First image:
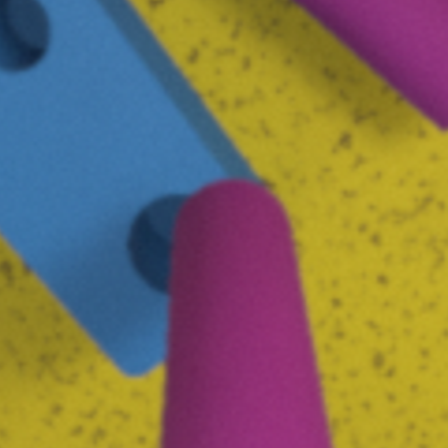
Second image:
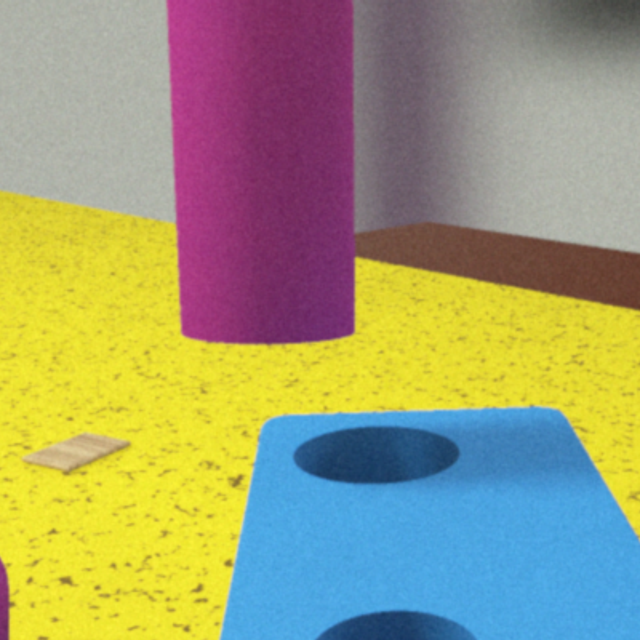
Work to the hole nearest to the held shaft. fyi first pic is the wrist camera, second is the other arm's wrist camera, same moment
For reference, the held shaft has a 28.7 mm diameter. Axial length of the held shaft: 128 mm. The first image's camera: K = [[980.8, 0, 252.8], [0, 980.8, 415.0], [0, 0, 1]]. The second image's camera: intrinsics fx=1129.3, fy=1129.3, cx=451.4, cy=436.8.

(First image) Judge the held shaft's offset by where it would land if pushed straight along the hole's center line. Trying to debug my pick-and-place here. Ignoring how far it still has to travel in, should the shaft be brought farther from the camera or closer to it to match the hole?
Farther

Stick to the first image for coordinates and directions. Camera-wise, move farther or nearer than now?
Farther

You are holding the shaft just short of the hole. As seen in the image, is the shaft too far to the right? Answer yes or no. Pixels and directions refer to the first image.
Yes

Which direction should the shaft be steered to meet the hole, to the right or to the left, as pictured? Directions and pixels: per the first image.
It should be steered to the left.

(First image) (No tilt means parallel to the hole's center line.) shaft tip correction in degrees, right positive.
3

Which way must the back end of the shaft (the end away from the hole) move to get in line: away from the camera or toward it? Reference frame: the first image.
Toward it

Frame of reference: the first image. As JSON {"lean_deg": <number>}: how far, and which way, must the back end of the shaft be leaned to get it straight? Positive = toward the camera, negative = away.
{"lean_deg": 5}

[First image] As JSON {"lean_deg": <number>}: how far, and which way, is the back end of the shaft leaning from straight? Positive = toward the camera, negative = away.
{"lean_deg": -5}
